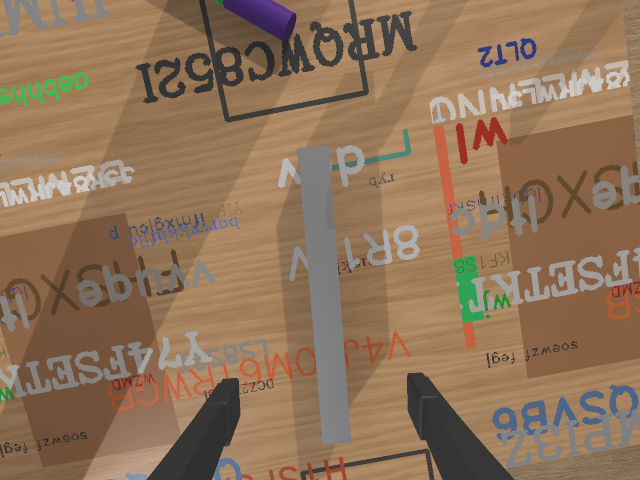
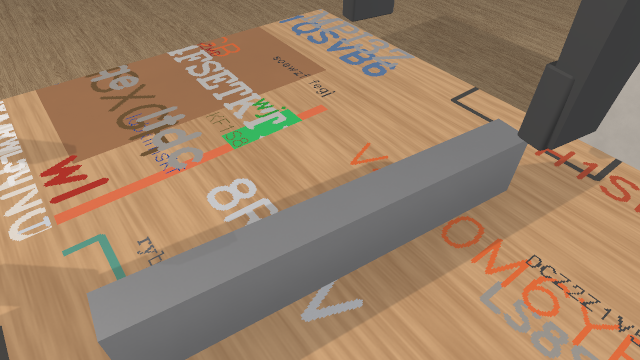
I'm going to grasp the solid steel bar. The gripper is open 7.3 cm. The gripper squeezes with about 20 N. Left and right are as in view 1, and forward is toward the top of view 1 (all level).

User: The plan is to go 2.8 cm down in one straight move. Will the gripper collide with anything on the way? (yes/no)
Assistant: no
